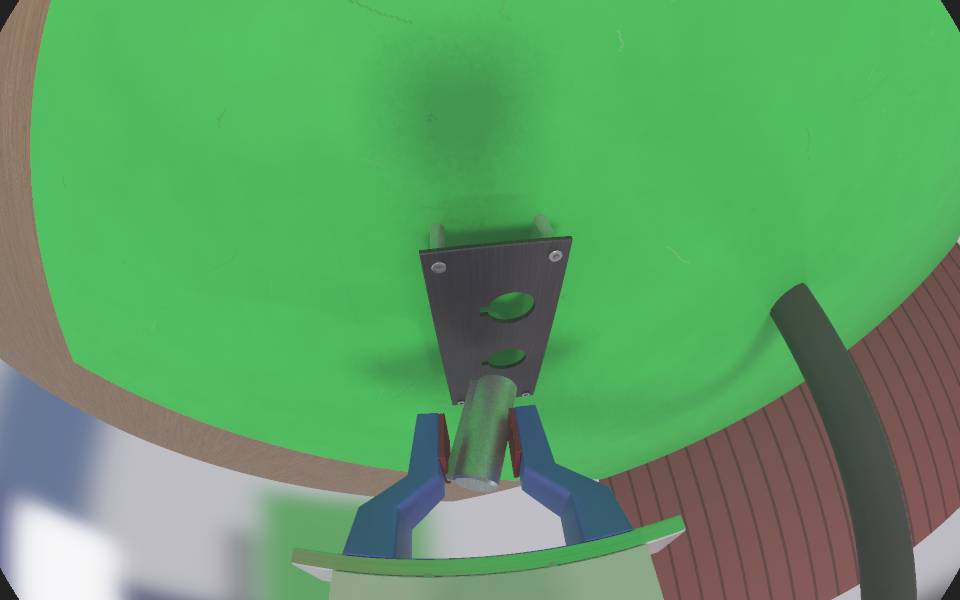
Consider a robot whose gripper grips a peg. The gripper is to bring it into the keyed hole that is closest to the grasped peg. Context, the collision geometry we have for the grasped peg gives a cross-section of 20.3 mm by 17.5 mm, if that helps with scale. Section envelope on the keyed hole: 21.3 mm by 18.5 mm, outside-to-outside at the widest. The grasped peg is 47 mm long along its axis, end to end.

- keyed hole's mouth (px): [506, 359]
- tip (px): [497, 384]
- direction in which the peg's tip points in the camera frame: [0.20, -0.66, 0.72]
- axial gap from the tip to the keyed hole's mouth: 14.0 mm
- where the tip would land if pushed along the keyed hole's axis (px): [492, 357]

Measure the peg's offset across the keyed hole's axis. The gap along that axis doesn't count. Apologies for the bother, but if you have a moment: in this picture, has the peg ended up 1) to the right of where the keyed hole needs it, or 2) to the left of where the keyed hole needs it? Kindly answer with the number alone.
2

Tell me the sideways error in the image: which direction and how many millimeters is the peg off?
Left, 6.3 mm

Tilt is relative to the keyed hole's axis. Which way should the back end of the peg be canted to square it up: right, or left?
It should be canted right.

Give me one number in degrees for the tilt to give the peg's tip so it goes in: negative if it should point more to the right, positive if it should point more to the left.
+18°

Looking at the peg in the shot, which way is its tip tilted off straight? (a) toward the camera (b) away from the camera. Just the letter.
b

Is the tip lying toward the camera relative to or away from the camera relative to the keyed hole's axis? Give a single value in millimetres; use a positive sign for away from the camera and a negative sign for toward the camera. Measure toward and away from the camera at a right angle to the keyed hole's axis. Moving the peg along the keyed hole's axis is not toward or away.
-4.4
